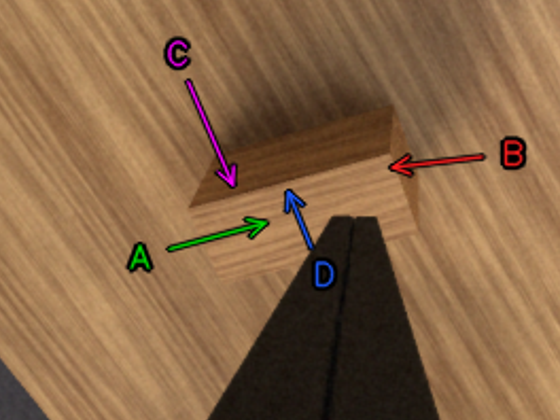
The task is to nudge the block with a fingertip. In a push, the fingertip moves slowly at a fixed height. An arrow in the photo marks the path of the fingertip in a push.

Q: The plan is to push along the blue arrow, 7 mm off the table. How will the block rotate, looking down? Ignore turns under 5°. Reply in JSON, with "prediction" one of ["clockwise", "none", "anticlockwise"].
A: {"prediction": "clockwise"}
